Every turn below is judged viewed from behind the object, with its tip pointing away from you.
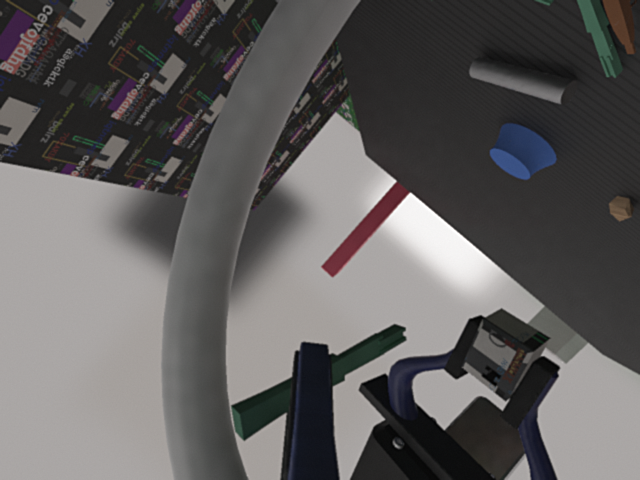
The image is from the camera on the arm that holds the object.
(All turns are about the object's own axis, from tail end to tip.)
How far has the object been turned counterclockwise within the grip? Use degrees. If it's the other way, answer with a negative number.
22
